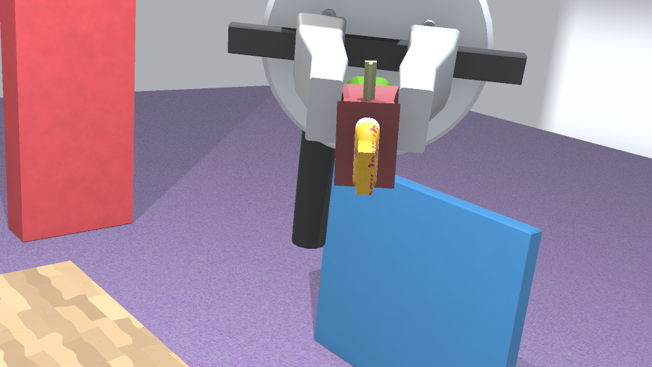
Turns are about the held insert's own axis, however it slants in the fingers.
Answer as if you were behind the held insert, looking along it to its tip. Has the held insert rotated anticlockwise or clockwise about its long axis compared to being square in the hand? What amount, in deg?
3° clockwise
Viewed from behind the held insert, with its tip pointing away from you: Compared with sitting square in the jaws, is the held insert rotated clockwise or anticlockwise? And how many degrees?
3° clockwise
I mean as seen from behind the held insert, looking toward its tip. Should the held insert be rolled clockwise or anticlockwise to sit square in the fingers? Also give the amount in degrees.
3° anticlockwise
